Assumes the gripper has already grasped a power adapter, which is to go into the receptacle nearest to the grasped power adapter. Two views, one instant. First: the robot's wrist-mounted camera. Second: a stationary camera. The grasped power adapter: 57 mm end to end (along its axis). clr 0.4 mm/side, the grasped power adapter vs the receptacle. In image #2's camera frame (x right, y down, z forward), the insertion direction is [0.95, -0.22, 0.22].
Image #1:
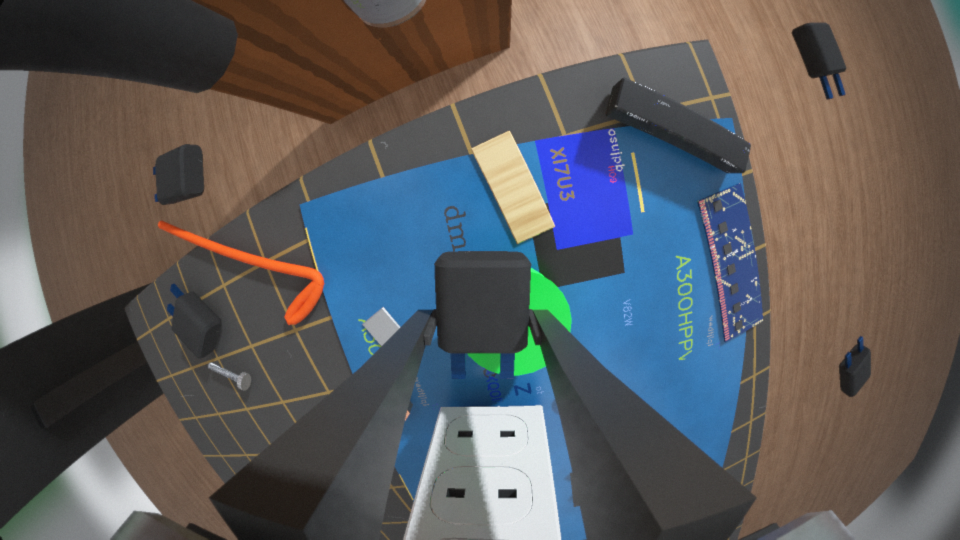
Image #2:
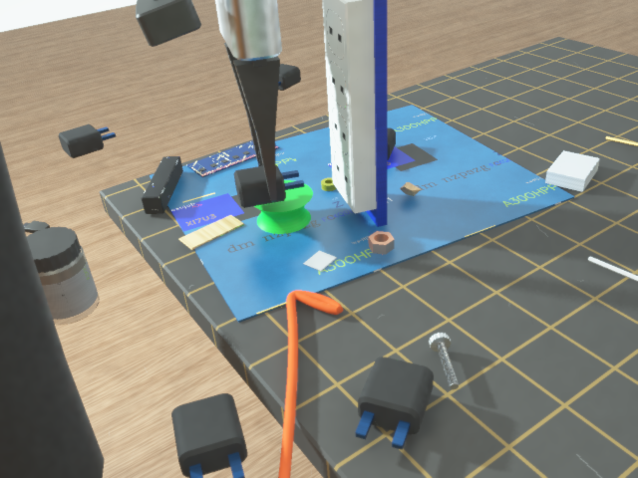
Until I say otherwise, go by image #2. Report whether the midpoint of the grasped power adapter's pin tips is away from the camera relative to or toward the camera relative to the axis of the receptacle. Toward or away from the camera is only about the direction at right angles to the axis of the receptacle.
toward
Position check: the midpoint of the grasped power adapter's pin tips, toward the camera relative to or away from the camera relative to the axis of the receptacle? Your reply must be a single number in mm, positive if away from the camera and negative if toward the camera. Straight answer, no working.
-1.5
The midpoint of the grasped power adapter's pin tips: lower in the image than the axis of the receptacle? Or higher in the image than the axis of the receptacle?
higher
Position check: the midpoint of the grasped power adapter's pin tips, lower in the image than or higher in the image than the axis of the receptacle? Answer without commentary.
higher
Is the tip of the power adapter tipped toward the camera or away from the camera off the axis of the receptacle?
toward
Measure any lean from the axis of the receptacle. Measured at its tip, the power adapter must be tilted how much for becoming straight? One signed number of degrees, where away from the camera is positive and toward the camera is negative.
+3°
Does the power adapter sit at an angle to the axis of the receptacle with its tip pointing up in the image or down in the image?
down
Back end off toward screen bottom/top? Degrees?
Toward screen top, 2°
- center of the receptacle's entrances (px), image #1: [486, 434]
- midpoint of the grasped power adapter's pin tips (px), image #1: [482, 377]
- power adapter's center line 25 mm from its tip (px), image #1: [482, 328]
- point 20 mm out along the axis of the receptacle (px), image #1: [484, 403]
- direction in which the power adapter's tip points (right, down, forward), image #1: [0.00, 0.97, 0.24]
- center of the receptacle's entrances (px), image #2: [341, 173]
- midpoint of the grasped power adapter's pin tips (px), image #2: [301, 178]
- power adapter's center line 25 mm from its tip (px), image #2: [273, 183]
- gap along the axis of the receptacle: 37.7 mm
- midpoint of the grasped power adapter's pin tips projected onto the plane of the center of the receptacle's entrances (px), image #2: [341, 170]
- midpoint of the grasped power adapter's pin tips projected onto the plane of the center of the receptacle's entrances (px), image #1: [486, 438]
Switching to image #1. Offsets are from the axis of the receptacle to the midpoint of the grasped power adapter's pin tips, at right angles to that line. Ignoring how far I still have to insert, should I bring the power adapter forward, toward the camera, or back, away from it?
I should bring it back.
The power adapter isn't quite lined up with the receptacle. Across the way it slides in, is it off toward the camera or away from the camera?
toward
